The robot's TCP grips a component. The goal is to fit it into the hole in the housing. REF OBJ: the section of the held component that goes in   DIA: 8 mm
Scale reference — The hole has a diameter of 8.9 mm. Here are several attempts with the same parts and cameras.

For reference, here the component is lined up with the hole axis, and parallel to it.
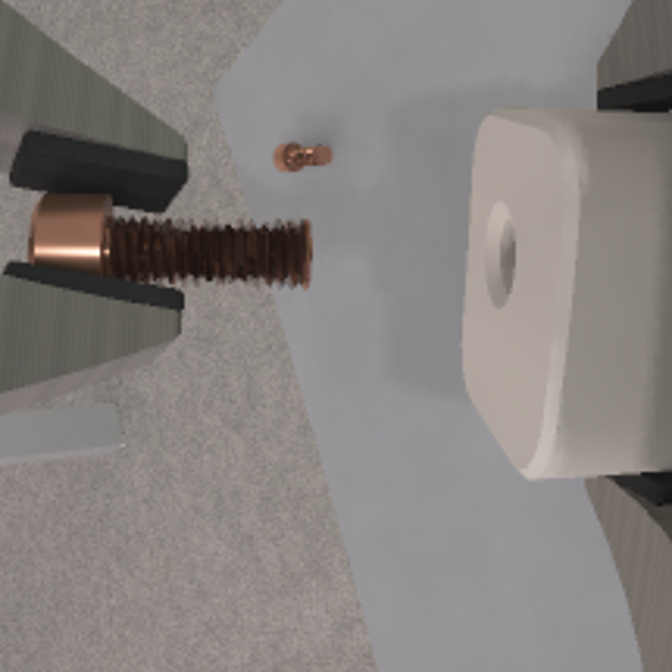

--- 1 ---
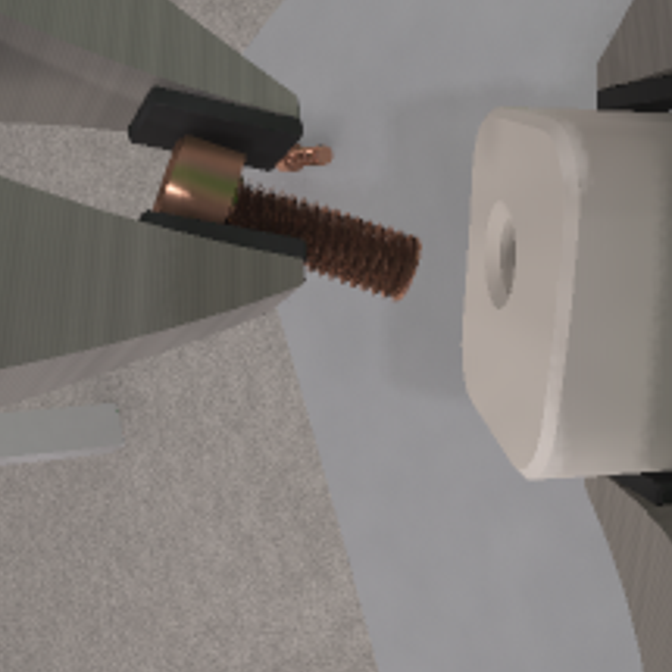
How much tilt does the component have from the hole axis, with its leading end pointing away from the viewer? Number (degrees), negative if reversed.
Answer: 3

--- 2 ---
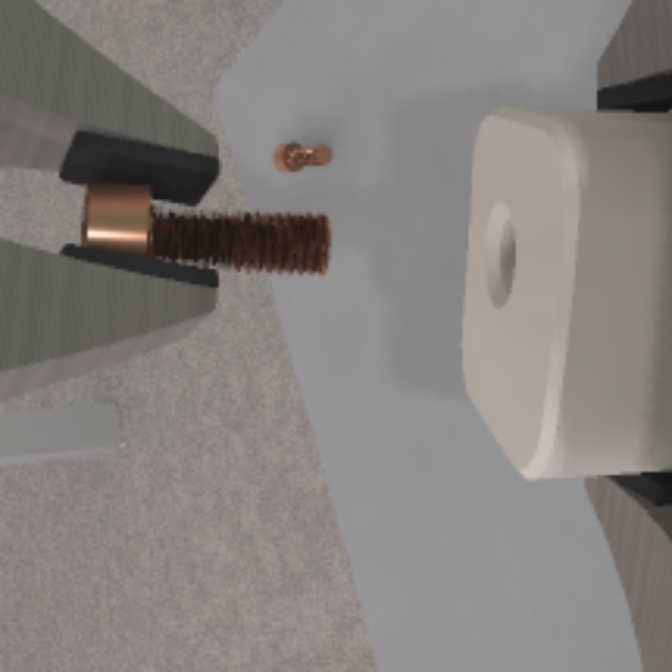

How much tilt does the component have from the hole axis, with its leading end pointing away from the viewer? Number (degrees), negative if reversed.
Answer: 4

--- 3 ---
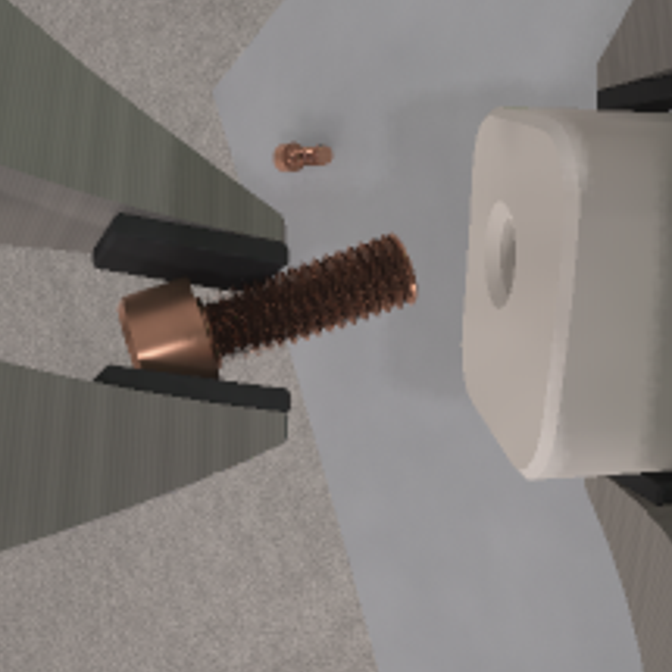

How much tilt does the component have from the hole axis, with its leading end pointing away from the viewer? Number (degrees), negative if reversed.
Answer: 4

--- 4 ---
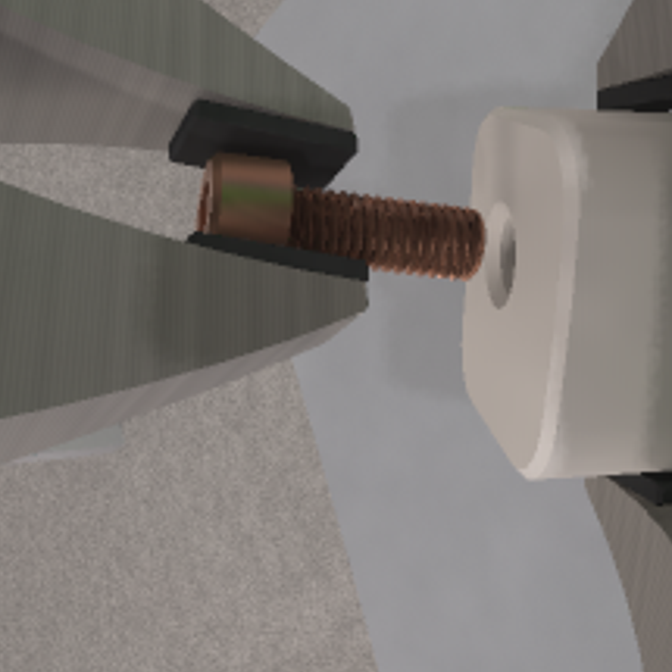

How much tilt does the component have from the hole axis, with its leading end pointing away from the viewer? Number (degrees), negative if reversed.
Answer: 9

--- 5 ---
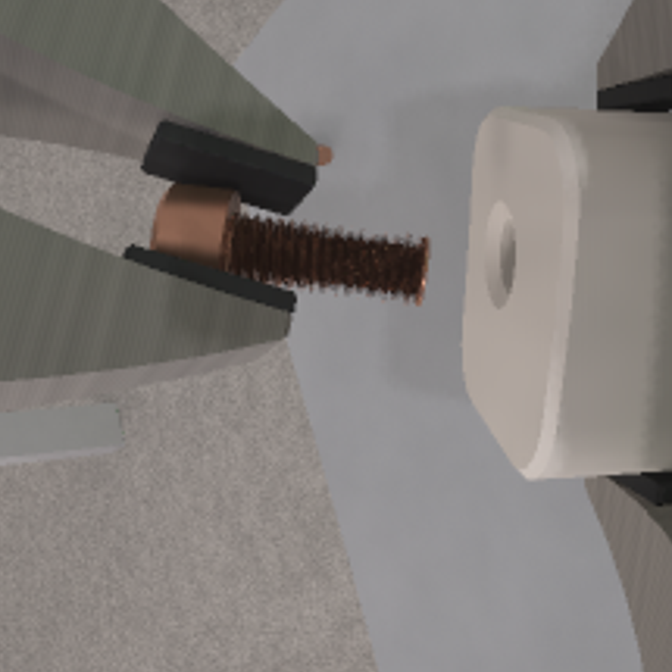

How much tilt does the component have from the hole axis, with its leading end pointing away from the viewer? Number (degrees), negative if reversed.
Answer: -9

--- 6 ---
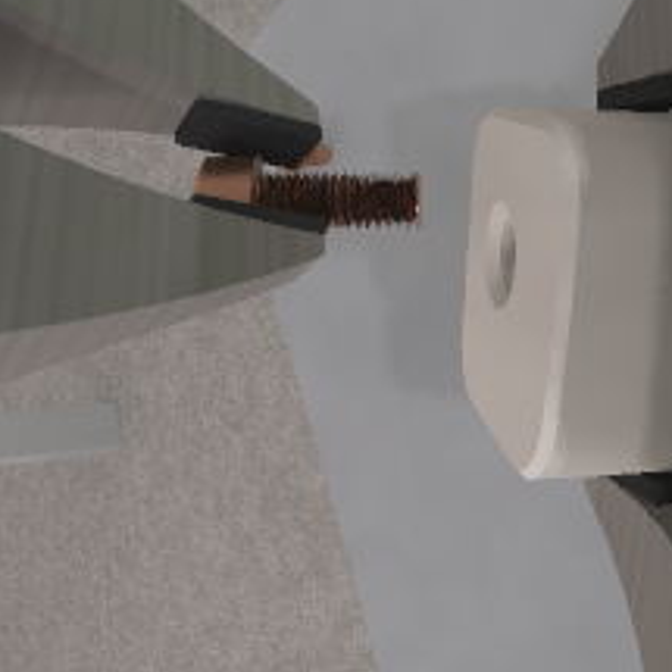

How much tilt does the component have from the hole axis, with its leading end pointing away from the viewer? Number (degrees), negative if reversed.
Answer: -12

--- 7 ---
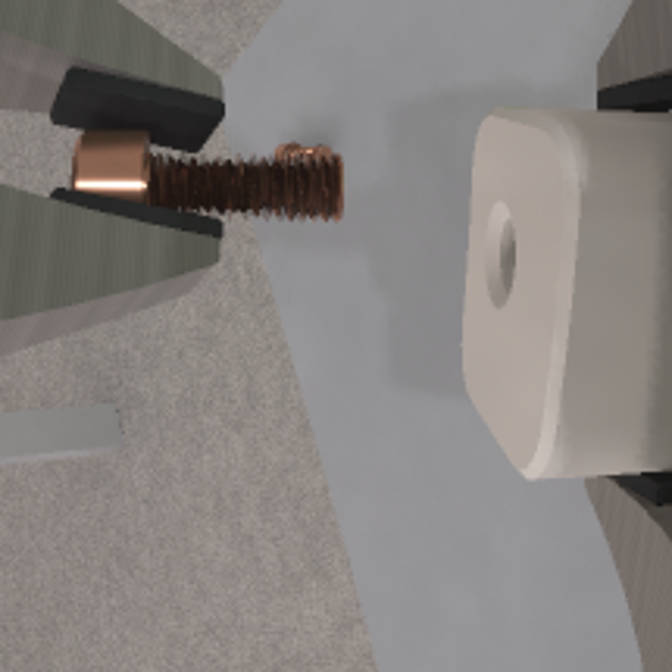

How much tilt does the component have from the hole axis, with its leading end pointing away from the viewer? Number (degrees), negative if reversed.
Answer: 0
